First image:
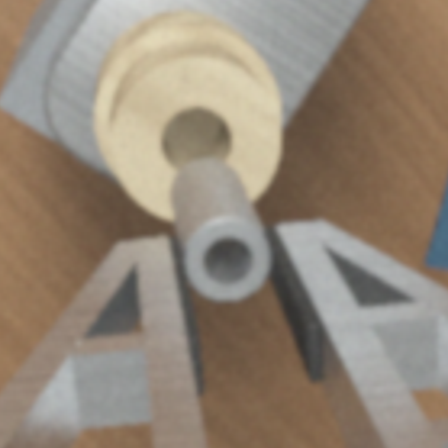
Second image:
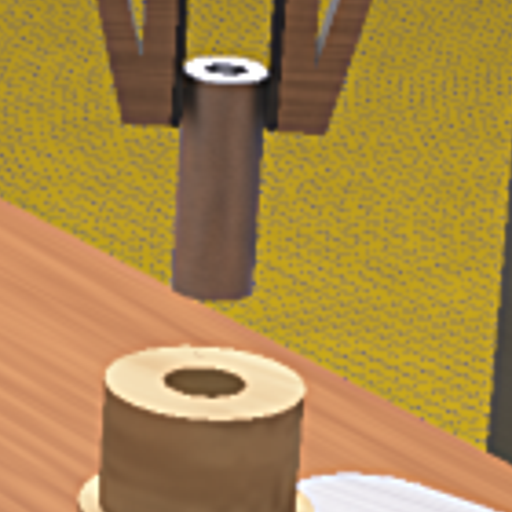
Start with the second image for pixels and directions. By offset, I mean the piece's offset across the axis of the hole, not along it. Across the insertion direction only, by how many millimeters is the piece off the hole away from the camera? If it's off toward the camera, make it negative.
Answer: -3.4 mm

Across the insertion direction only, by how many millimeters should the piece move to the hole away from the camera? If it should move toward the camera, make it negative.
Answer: +3.4 mm
